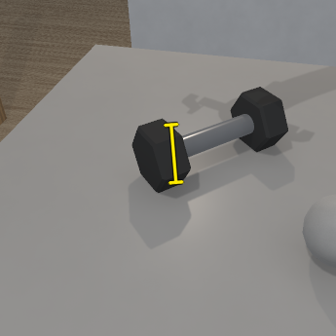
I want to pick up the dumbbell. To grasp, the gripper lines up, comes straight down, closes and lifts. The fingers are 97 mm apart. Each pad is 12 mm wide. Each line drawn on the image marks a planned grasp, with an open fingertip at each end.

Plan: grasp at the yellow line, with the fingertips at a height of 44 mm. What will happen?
It slips out of the fingers as they lift.
